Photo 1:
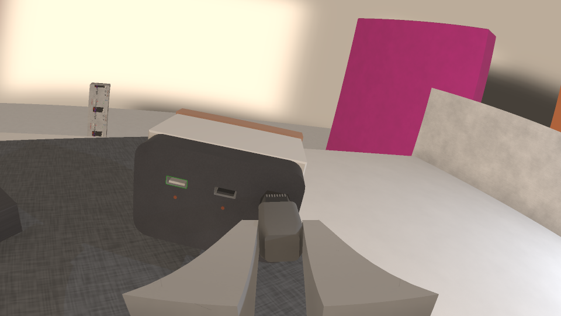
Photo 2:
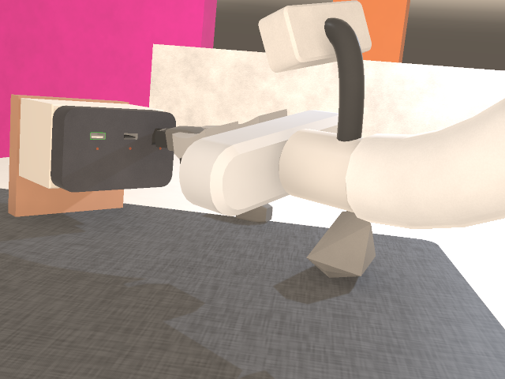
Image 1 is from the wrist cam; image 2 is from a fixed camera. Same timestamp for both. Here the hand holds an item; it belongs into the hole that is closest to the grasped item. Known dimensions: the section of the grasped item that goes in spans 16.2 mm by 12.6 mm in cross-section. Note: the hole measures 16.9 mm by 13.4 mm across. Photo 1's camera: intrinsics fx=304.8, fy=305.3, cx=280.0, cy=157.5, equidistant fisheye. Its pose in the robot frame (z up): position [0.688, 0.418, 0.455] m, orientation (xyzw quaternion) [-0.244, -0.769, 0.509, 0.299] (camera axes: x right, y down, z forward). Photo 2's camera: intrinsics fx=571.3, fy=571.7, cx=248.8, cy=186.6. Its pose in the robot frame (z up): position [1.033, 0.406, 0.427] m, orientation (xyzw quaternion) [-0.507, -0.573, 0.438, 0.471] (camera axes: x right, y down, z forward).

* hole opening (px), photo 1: (275, 203)
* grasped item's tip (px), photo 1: (275, 204)
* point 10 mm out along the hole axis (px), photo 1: (275, 211)
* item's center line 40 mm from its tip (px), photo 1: (281, 241)
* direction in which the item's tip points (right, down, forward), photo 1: [-0.07, -0.25, 0.97]
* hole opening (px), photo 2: (160, 136)
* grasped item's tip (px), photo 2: (162, 137)
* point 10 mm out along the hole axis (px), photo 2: (168, 138)
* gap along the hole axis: 1.9 mm
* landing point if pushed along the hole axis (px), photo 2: (161, 136)
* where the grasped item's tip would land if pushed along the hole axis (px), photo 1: (275, 203)

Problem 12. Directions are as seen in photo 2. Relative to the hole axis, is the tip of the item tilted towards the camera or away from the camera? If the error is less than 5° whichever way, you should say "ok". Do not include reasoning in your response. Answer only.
ok

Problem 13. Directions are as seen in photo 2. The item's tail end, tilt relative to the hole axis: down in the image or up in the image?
up

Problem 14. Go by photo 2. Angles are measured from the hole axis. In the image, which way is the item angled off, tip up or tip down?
Tip down

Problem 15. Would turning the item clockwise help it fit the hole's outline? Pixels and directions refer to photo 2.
Yes.

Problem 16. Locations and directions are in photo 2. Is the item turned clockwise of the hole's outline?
No.

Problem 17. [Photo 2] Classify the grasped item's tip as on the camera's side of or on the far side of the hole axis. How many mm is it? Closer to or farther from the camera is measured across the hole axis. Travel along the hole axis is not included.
far side, 0.3 mm

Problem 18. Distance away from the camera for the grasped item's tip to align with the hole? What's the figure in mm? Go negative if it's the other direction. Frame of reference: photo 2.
-0.3
